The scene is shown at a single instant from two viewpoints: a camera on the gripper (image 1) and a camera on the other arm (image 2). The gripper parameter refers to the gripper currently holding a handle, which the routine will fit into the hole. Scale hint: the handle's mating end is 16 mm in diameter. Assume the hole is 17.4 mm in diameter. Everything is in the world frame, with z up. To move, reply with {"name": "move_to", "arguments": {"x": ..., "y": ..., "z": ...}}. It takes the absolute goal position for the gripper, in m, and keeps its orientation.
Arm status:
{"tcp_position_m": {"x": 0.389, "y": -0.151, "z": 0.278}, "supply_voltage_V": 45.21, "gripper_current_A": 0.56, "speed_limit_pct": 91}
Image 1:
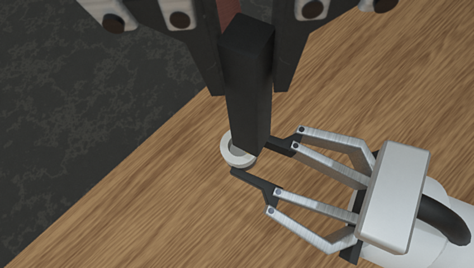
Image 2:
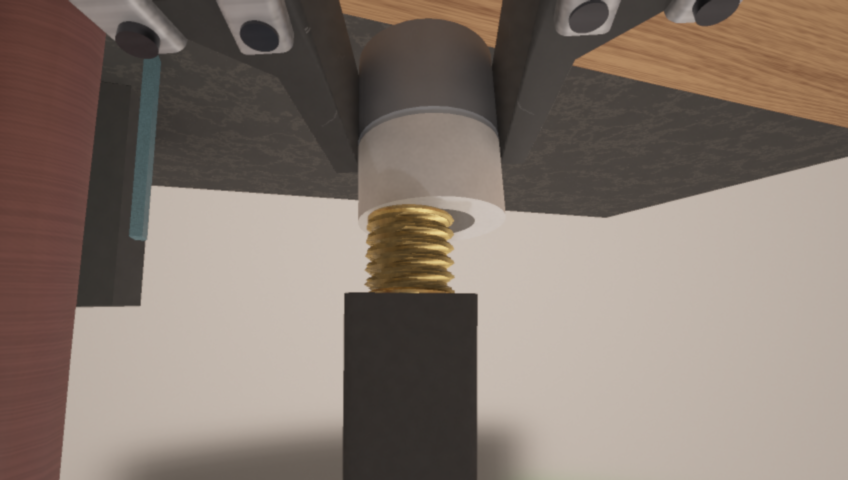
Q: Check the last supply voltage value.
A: 45.21 V
